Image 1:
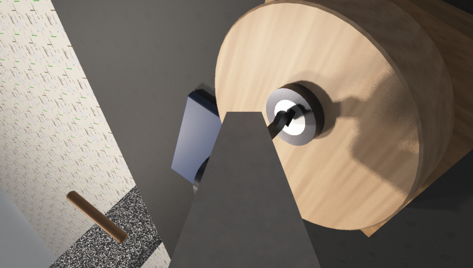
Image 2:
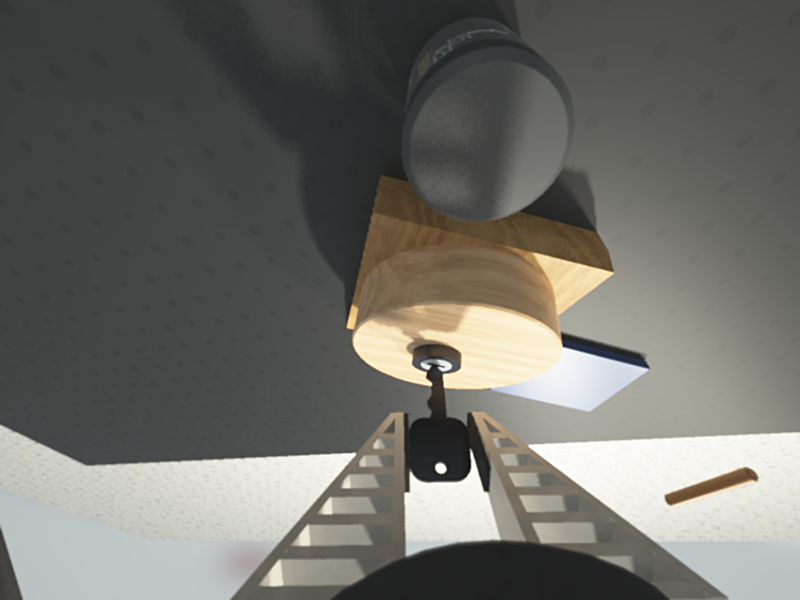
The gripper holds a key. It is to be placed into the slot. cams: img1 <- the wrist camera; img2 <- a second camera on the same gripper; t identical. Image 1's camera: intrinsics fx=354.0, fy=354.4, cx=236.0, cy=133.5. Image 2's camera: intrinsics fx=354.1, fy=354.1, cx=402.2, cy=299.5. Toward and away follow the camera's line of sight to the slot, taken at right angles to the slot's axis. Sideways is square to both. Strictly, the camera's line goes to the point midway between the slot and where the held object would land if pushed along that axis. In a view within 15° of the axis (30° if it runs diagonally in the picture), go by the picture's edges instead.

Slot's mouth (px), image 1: (289, 117)
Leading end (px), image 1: (286, 114)
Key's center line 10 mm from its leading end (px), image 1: (271, 129)
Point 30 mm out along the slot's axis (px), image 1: (231, 154)
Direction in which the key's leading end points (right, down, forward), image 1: [0.61, -0.56, 0.56]
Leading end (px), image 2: (433, 367)
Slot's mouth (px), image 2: (436, 365)
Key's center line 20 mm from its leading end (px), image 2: (436, 409)
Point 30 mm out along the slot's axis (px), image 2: (432, 433)
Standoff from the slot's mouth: 0.0004 m
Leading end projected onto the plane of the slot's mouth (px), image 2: (433, 366)
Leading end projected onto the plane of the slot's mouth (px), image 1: (287, 113)

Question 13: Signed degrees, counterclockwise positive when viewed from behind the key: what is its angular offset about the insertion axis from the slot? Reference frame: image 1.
+14

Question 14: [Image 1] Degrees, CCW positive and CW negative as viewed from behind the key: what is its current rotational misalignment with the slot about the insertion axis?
14°

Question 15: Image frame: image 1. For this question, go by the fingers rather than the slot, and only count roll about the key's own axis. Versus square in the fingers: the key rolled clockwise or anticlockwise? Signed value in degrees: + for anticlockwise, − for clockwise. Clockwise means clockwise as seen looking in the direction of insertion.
0

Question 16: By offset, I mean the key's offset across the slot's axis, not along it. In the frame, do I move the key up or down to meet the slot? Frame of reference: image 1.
down

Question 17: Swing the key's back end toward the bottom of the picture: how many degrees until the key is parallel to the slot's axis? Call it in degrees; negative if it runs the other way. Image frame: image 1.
-10

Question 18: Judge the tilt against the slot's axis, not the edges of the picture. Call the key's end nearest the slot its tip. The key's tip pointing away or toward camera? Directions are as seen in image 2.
away

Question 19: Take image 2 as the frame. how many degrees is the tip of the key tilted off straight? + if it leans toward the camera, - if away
-7°
